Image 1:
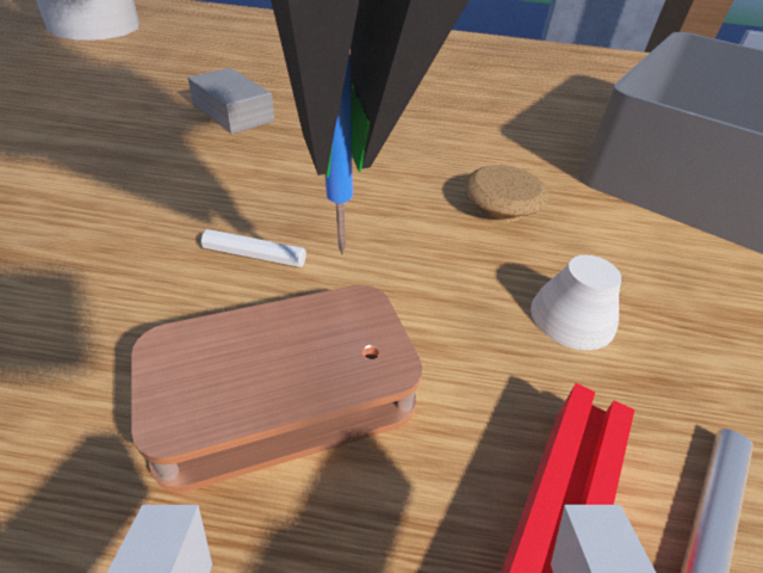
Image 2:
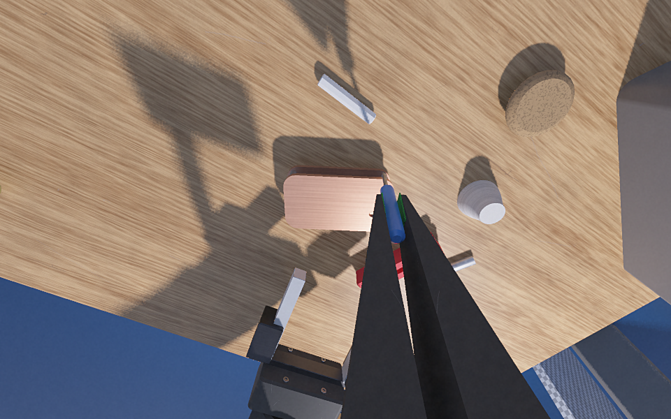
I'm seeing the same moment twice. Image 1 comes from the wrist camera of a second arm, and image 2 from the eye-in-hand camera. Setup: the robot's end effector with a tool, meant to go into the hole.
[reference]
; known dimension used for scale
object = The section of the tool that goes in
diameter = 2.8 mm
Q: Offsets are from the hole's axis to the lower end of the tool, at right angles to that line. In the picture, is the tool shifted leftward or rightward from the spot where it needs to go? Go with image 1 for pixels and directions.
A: It's shifted leftward.

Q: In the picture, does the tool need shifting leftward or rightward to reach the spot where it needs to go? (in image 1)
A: It needs shifting rightward.

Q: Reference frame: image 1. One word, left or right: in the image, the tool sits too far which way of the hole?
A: left

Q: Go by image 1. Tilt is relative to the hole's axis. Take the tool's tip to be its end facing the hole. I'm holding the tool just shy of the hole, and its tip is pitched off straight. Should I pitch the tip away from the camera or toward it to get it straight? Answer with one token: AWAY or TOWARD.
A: TOWARD

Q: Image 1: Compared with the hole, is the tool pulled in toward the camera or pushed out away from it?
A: Pushed out

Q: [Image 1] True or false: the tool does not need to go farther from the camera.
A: True

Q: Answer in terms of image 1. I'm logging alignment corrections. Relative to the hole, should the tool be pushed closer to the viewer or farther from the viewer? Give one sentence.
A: It should be pushed closer to the viewer.

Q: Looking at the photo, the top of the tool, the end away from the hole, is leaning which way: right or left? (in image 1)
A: left

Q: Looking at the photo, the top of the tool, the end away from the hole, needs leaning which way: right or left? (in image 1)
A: right

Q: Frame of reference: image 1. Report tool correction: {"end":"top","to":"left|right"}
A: {"end":"top","to":"right"}
